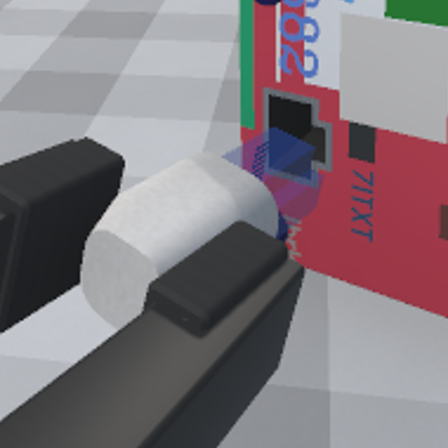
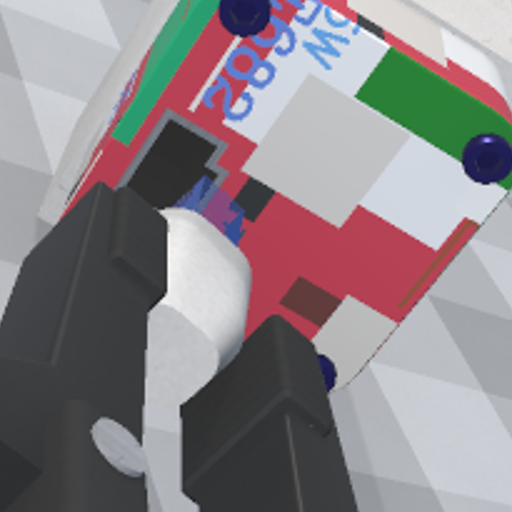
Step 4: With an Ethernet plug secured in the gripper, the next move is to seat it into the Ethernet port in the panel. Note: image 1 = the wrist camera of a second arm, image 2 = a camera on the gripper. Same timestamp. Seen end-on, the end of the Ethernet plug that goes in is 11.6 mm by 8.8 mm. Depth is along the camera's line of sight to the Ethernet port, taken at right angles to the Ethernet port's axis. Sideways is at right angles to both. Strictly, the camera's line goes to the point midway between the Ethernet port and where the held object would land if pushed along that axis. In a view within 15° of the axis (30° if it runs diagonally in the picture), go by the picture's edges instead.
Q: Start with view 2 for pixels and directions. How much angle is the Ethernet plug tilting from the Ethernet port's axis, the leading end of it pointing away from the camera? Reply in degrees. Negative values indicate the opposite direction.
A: 5.0
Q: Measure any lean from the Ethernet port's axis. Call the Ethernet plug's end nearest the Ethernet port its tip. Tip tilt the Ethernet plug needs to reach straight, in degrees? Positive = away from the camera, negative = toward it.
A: -5.0°
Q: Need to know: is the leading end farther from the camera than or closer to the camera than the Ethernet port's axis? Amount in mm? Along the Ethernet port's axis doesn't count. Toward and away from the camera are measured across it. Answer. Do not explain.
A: Farther, 1 mm
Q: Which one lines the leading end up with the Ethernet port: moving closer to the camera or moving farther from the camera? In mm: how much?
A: Closer, 1 mm
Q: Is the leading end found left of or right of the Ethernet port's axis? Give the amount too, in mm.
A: Right, 4 mm
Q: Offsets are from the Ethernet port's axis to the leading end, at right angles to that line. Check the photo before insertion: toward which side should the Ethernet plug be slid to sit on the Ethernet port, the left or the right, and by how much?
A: The left, 4 mm
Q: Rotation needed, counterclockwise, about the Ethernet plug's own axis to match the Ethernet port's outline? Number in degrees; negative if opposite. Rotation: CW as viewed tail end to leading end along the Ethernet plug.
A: 11.4
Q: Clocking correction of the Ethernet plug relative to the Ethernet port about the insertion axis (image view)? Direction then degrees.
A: CCW 11.4 deg
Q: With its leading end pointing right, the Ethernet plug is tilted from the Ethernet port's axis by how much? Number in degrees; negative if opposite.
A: 1.3
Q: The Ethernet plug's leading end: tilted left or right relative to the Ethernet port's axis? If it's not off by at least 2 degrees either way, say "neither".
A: neither
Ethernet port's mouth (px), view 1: (290, 137)
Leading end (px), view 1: (286, 173)
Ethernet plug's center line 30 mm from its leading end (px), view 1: (152, 263)
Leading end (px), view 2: (193, 222)
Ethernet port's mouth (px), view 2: (169, 168)
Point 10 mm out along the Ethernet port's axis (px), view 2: (161, 202)
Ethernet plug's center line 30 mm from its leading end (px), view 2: (165, 331)
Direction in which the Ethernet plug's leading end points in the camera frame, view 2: [0.11, -0.39, 0.91]
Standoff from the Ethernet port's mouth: 10 mm
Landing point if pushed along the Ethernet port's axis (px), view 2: (200, 185)
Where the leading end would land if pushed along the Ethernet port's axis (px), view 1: (318, 143)
